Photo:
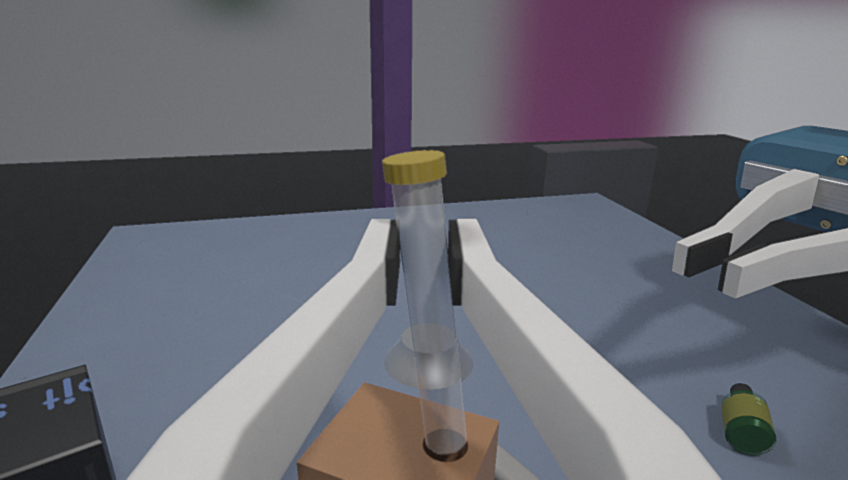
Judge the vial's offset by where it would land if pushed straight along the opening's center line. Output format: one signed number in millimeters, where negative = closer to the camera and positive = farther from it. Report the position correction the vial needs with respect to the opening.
0.8
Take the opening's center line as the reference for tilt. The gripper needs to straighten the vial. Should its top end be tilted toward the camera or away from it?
toward
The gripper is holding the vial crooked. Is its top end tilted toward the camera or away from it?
away
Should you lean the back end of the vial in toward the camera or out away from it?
toward
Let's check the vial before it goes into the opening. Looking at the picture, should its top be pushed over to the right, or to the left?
Right
